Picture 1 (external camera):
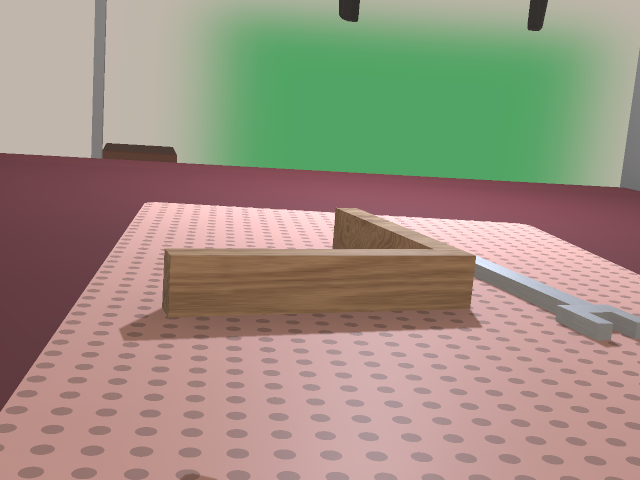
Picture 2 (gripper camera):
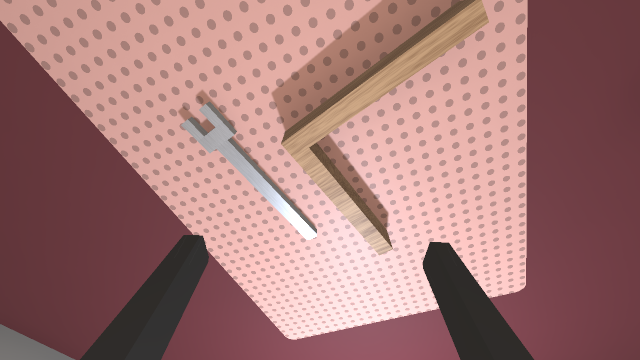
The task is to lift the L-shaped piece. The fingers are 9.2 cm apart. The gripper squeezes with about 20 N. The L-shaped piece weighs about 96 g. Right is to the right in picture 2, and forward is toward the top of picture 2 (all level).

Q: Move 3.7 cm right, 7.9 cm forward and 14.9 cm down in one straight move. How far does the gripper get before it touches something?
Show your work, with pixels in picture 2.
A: Path of the gripper's tip: (316, 249) to (368, 29)
Height above the table: 15.1 cm to 0.2 cm
After 14.0 cm, a finger hits the L-shaped piece at (430, 46).
Answer: About 14.0 cm

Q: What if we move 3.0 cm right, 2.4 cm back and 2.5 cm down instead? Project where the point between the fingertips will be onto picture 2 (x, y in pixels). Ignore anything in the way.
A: (372, 246)

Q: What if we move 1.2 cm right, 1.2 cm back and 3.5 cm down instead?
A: (338, 217)

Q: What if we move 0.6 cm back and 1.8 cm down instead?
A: (317, 230)

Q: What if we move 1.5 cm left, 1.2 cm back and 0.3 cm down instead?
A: (282, 263)

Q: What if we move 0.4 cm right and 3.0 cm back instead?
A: (324, 294)

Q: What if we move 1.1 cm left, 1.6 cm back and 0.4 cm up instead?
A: (290, 281)

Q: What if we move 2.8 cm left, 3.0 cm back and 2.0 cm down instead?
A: (265, 260)
